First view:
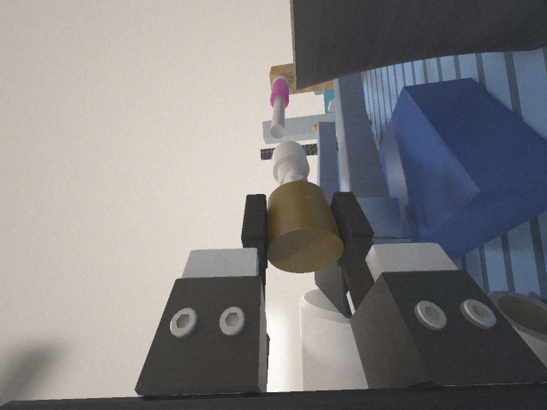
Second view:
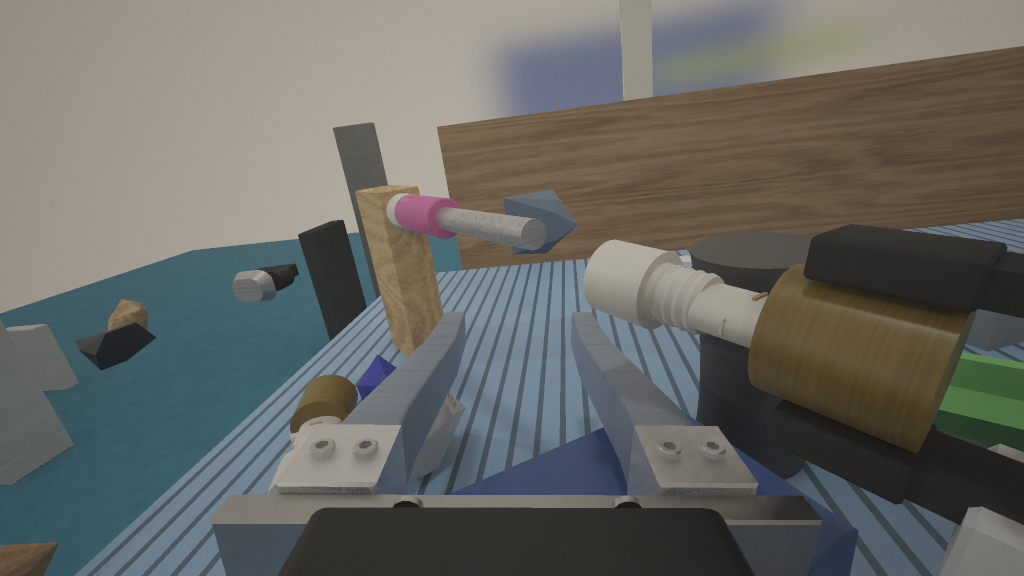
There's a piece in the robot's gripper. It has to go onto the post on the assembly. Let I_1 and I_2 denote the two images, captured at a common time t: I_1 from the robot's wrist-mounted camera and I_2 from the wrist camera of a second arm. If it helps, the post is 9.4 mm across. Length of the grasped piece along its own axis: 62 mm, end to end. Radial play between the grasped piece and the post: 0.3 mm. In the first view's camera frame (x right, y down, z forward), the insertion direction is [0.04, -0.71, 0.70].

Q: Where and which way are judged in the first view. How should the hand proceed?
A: Tilt the piece's rear end 4° left and 4° farther from the camera, pivoting on its leading end. Shift the piece 6.7 mm left. Then guide it straight on.
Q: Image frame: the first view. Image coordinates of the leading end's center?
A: (288, 156)
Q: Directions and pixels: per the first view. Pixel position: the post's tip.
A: (277, 131)
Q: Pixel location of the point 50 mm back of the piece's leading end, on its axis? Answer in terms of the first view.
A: (300, 224)
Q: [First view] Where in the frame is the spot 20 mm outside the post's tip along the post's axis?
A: (276, 147)
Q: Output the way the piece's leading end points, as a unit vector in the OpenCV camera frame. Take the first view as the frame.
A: [-0.02, -0.66, 0.75]
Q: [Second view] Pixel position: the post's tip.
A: (534, 234)
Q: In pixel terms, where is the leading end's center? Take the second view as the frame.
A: (607, 275)
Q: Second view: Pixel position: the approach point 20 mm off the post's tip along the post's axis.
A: (580, 243)
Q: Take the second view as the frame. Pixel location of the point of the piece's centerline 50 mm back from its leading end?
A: (847, 347)
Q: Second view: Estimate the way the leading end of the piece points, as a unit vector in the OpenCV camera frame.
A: [-0.63, -0.26, 0.73]
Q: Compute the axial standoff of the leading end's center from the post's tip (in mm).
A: 29.9 mm
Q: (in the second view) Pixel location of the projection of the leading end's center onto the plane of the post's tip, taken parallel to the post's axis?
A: (534, 257)
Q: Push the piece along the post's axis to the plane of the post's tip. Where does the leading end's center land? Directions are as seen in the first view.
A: (288, 131)
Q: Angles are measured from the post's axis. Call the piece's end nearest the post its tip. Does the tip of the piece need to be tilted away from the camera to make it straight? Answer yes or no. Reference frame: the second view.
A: yes
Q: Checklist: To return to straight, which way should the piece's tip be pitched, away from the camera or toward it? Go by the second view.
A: The tip should be pitched 5° away from the camera.
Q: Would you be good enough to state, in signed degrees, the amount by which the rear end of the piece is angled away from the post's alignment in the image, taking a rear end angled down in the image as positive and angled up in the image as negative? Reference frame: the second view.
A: +2°
